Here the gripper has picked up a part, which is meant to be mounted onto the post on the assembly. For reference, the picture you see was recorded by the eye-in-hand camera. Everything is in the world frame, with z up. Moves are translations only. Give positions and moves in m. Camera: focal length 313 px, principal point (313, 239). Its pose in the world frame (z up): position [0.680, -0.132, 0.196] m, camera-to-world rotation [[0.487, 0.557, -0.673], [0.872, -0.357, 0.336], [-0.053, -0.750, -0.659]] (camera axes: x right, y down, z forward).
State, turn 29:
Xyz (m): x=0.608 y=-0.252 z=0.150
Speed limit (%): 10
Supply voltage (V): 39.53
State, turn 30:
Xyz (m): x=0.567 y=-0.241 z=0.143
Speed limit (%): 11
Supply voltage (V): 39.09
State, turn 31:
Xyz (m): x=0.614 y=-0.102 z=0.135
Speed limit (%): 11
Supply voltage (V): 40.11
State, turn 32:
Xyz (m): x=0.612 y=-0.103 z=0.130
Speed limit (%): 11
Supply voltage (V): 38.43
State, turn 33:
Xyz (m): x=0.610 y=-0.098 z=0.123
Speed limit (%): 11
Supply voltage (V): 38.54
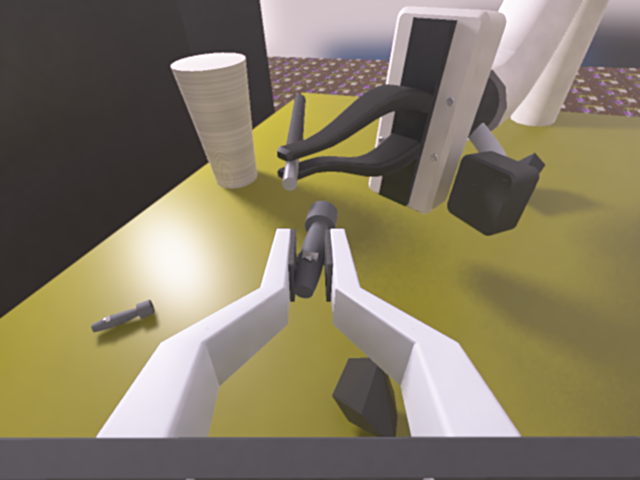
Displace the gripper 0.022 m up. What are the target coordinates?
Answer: x=0.610 y=-0.098 z=0.145
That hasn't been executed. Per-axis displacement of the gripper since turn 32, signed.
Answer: x=-0.002 y=0.005 z=-0.007
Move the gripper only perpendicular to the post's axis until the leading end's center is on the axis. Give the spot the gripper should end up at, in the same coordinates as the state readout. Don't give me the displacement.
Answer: x=0.603 y=-0.109 z=0.133
